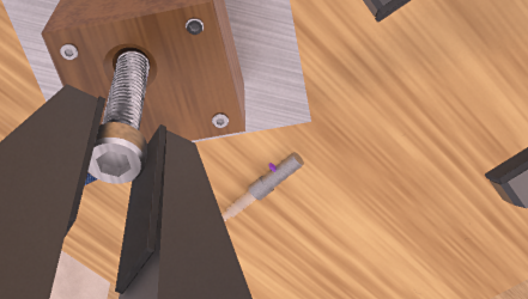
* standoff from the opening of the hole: 2.2 mm
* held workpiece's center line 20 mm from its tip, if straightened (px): (121, 109)
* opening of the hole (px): (130, 67)
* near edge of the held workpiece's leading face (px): (136, 51)

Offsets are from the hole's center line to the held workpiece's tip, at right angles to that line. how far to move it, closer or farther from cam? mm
farther, 2.4 mm

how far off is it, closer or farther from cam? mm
closer, 2.4 mm
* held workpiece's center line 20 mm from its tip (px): (122, 116)
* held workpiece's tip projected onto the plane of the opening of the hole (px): (134, 60)
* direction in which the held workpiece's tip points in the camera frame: [0.01, -0.62, 0.78]
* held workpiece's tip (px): (133, 64)
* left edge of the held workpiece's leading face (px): (117, 60)
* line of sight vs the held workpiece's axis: 34.6 degrees

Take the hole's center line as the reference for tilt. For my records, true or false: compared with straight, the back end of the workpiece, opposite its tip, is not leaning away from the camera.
False

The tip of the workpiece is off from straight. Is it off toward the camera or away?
toward
